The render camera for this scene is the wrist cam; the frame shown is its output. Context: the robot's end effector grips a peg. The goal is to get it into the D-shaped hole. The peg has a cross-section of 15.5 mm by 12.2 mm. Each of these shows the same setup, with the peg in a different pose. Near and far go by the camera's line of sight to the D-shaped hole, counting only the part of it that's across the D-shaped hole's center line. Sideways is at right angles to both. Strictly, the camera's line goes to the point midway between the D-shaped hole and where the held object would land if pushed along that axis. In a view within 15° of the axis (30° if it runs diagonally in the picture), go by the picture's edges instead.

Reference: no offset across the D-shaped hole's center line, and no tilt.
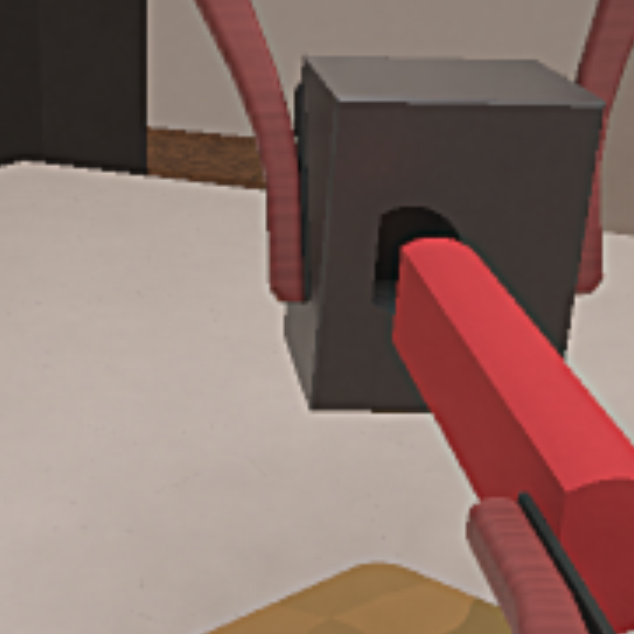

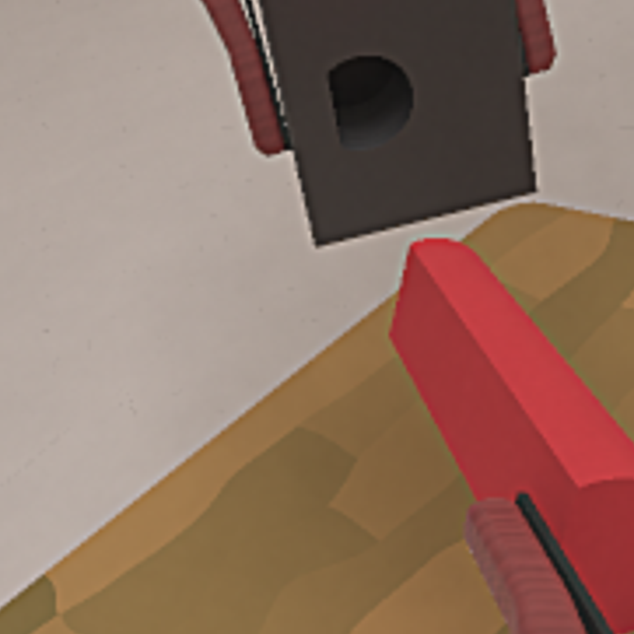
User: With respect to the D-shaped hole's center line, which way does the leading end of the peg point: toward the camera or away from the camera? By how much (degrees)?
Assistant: 13° away
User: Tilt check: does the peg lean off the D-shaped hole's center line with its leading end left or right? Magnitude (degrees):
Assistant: 5° left
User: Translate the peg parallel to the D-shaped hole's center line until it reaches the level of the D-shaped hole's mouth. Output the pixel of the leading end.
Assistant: (375, 131)

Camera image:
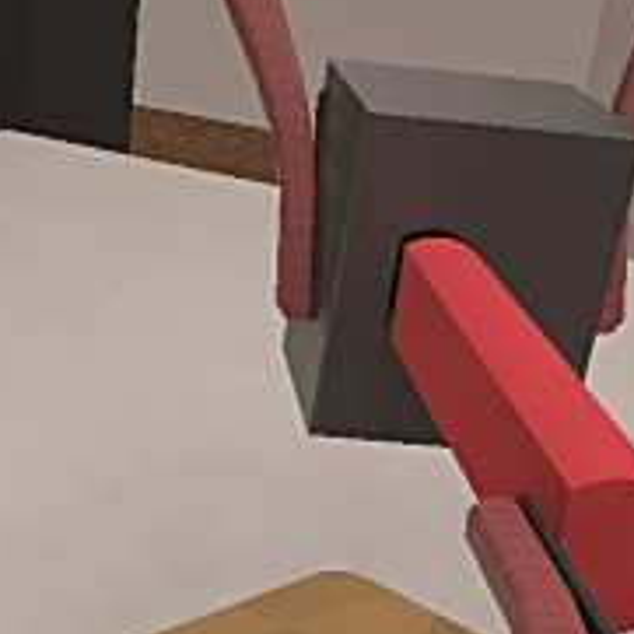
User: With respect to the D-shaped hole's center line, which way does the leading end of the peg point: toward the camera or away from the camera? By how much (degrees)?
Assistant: 1° away
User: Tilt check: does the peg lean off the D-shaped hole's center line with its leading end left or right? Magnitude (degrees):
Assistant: 1° left
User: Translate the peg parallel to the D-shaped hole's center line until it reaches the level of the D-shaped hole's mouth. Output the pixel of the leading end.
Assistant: (425, 286)

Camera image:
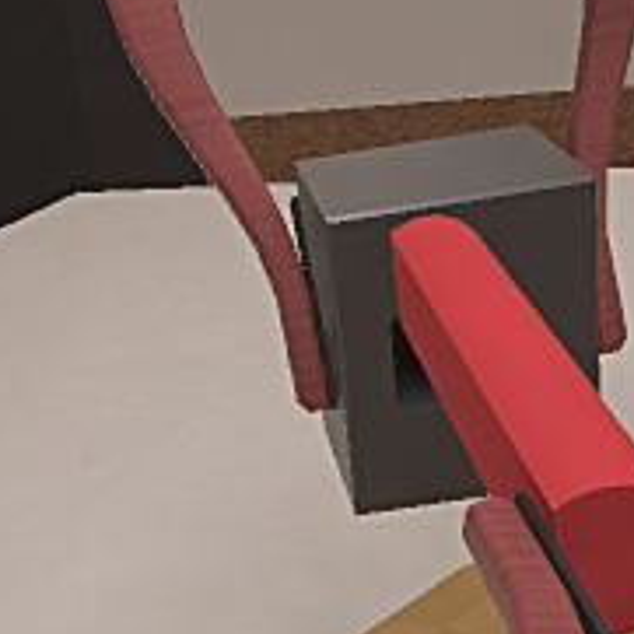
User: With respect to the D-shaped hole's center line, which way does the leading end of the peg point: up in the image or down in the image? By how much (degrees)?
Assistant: 3° up
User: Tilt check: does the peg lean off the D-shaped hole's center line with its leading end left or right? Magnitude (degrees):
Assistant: 1° left
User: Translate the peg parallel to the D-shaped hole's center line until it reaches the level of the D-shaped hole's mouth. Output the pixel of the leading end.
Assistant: (412, 249)

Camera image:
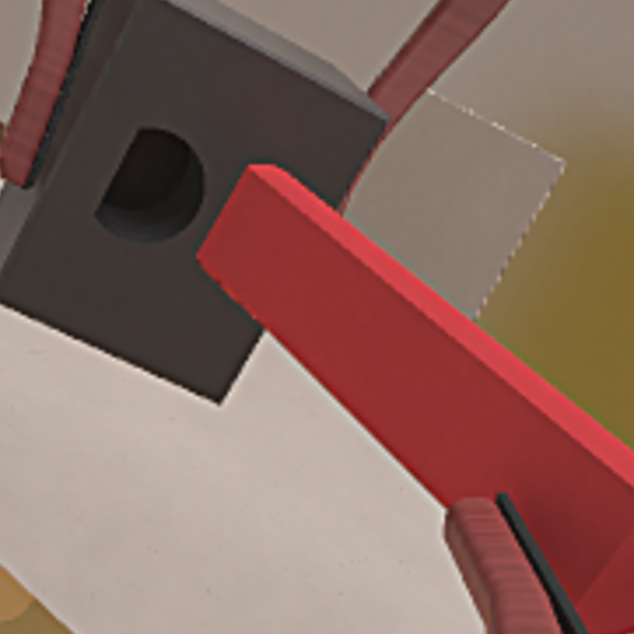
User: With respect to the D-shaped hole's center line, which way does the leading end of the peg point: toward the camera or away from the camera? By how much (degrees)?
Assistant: 16° toward
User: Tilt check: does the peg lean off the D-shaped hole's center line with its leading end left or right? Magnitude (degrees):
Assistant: 12° left
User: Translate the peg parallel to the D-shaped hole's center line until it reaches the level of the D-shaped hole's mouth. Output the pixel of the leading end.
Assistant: (229, 191)

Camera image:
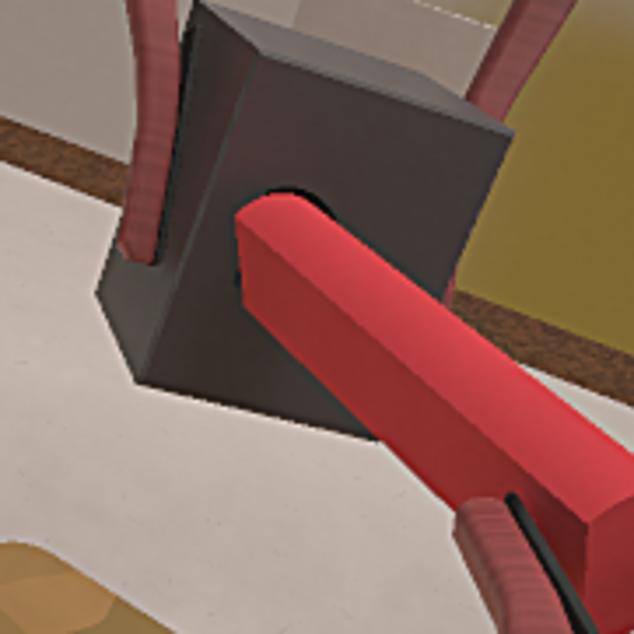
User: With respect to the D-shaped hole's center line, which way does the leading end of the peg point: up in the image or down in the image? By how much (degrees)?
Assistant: 3° up
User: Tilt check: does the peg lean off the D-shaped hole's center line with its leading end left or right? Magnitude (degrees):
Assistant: 9° left
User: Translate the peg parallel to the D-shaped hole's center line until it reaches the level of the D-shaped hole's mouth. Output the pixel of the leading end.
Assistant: (264, 243)

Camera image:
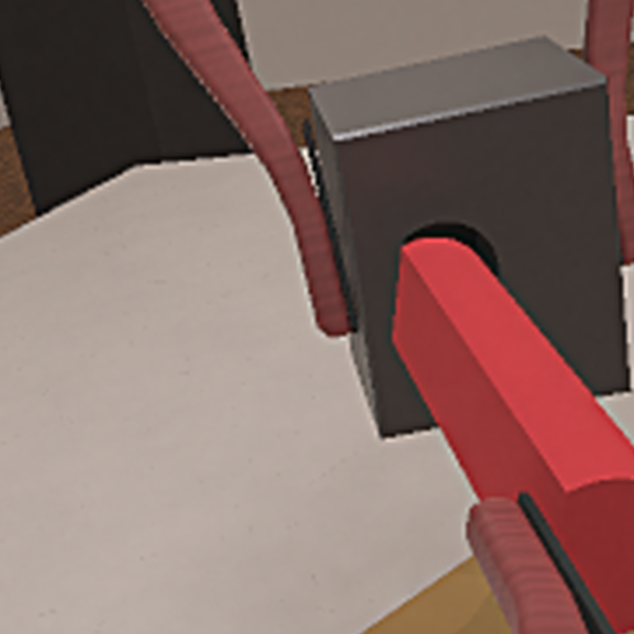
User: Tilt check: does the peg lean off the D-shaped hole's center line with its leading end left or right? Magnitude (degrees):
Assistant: 2° left
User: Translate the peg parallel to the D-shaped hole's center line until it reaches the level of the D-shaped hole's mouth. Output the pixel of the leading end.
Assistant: (413, 263)

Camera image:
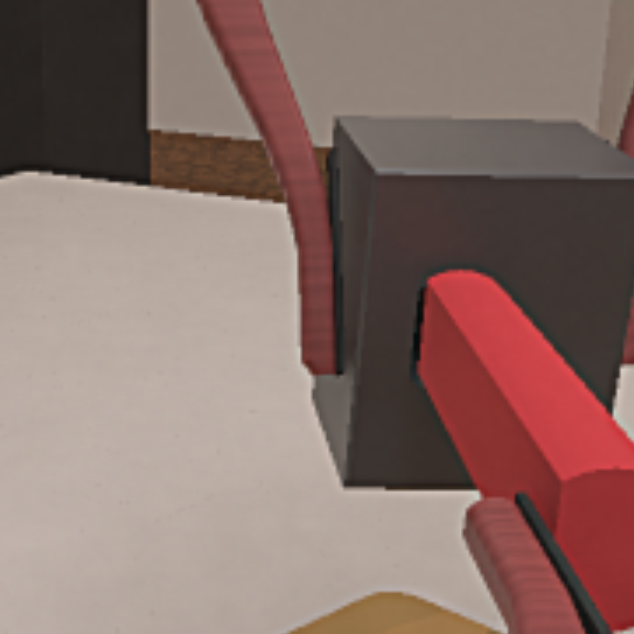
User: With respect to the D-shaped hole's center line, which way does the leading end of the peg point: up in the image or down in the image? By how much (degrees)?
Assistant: 4° down
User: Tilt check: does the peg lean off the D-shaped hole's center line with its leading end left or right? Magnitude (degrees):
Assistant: 3° right
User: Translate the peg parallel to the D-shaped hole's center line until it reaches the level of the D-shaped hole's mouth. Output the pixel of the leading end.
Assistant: (449, 318)
